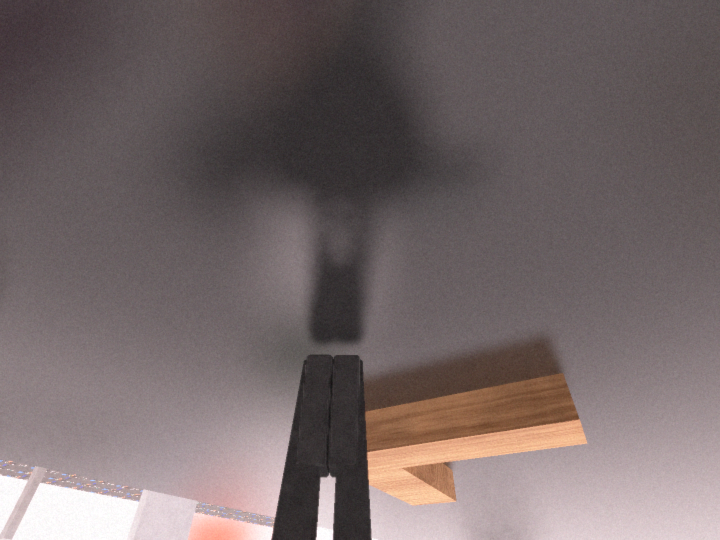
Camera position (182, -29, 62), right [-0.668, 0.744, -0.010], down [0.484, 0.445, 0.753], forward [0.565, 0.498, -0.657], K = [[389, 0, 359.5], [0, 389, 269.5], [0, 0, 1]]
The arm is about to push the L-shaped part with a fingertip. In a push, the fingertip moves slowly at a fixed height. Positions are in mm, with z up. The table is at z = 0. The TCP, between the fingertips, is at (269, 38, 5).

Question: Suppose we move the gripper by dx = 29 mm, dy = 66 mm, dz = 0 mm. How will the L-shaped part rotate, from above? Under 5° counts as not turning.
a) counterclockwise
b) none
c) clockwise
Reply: b

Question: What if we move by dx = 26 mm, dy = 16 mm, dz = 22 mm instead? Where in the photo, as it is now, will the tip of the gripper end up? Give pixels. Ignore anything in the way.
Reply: (319, 467)
